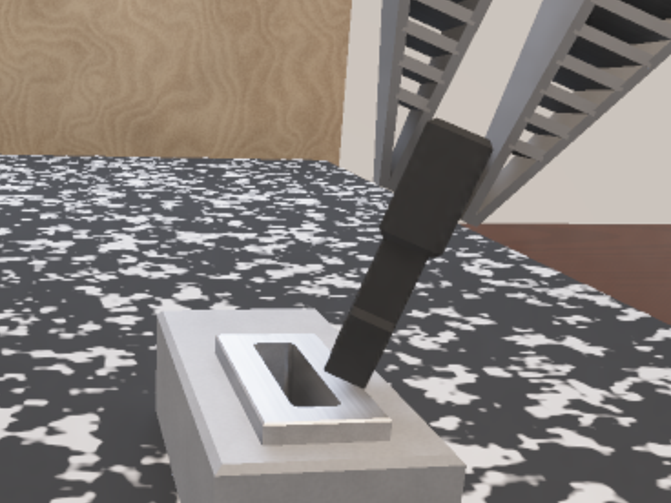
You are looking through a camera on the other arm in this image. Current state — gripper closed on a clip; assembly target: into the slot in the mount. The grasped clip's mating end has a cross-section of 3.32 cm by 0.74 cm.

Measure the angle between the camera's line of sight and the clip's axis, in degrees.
78 degrees
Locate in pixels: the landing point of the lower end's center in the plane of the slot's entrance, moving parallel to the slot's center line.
(348,376)
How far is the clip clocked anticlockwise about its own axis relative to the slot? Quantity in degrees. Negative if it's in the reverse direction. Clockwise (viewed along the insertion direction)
-22
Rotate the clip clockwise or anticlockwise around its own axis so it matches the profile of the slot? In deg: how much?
anticlockwise, 22 degrees
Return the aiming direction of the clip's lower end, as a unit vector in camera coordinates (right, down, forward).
[-0.37, 0.87, 0.32]
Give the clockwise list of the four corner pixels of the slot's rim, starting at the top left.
(251,343), (293,342), (343,405), (292,407)
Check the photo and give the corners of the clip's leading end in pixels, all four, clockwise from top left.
(336,337), (372,353), (365,389), (322,370)
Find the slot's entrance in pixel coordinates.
(293,371)
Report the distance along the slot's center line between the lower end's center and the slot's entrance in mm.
3 mm
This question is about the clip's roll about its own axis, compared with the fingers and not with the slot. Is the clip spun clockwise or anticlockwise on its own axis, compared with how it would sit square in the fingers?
clockwise
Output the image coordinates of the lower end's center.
(349,361)
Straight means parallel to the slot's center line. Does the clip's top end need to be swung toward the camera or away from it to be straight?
The top end needs to be swung toward the camera.
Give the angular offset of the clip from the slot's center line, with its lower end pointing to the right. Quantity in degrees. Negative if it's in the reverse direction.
-20
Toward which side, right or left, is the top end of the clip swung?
right
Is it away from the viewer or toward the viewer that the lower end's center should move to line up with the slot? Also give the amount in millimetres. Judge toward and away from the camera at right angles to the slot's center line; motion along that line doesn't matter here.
away, 1 mm
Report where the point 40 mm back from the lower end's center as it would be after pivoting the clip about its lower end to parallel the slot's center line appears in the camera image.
(371,121)
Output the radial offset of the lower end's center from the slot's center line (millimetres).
10 mm
